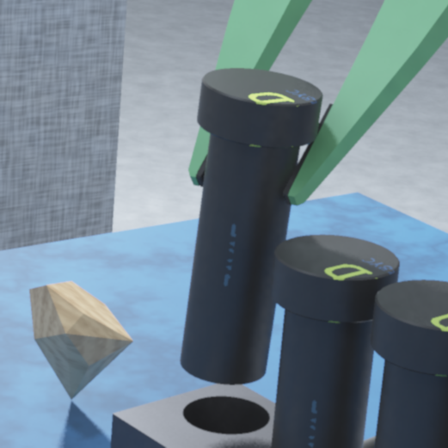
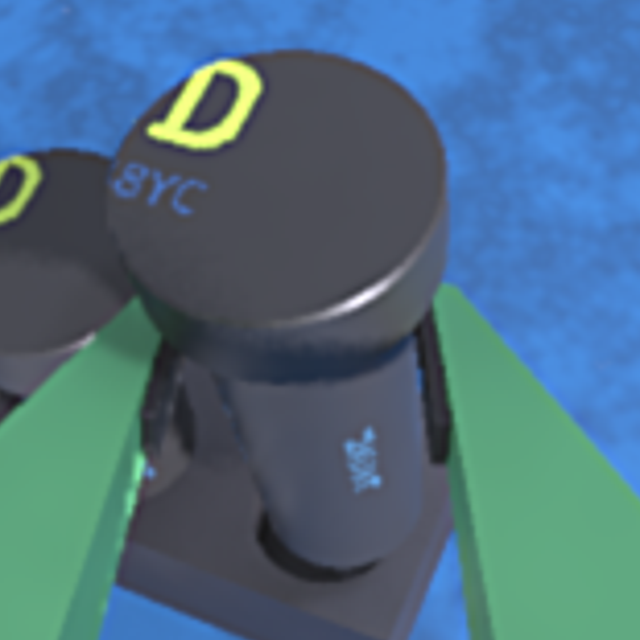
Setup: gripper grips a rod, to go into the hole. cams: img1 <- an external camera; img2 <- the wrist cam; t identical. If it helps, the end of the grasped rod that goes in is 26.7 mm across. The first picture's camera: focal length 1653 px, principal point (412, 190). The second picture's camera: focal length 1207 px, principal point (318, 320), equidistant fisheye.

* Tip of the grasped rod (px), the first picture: (223, 365)
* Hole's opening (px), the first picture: (226, 414)
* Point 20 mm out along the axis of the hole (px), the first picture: (231, 355)
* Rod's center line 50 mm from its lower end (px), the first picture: (244, 214)
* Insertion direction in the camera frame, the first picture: [-0.11, 0.95, 0.30]
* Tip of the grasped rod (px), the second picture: (343, 492)
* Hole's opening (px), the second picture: (326, 512)
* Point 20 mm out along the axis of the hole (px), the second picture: (321, 471)
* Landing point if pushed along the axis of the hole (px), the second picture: (345, 522)
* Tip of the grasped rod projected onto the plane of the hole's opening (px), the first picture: (219, 409)
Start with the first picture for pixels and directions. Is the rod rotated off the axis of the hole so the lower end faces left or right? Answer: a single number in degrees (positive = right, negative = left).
-3
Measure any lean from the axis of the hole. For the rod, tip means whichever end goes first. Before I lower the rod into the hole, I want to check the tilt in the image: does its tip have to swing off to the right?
Yes
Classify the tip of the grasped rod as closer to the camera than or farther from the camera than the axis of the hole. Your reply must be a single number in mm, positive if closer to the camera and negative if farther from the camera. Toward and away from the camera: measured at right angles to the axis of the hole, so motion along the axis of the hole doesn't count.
-3.3
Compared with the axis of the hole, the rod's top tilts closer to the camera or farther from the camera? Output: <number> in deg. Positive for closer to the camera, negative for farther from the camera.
1
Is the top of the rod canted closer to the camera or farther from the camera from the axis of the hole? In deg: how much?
Closer, 1°
